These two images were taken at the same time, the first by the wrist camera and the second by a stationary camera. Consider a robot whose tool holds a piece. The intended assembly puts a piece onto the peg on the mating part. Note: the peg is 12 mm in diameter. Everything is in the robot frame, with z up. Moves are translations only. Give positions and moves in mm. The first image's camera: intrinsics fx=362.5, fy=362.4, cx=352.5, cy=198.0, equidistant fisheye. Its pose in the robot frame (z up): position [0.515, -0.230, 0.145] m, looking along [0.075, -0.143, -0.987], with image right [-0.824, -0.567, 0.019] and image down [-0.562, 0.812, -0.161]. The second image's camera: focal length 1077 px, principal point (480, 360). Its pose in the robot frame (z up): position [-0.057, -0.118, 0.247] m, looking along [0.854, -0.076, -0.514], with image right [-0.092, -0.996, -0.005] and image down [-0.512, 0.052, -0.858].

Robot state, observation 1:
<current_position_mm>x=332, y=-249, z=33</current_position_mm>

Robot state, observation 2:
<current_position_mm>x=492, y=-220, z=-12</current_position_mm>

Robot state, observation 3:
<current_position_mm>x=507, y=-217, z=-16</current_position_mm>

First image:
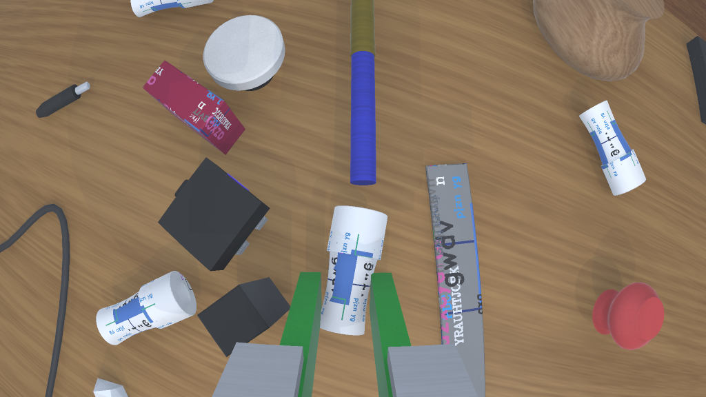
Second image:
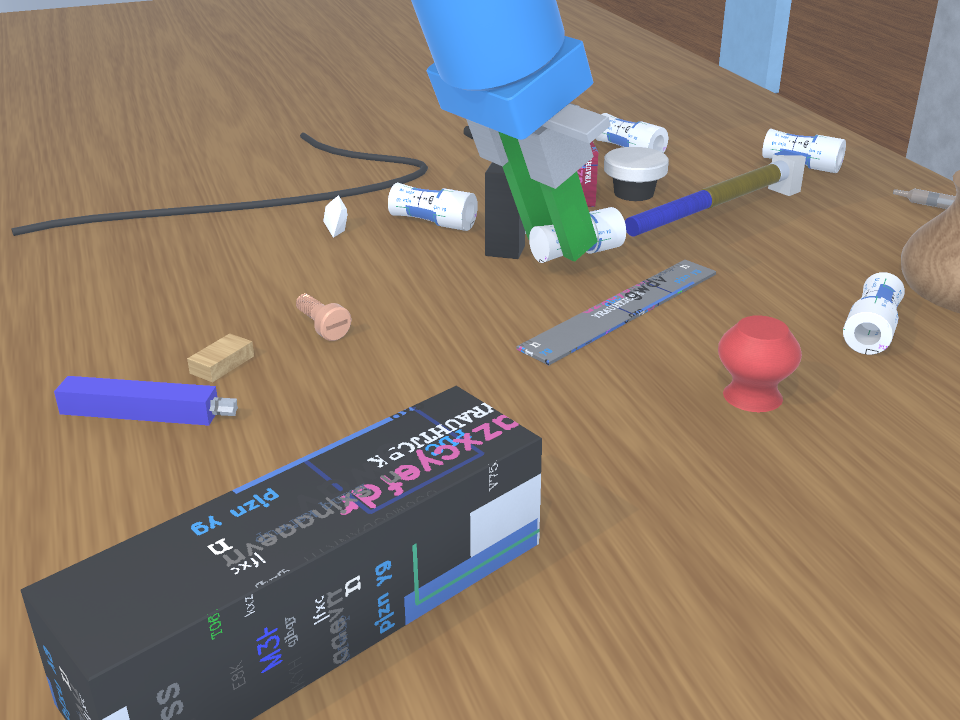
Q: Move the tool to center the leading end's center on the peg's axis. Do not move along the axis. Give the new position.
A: x=506, y=-218, z=-20

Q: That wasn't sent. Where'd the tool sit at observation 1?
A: x=332, y=-249, z=33
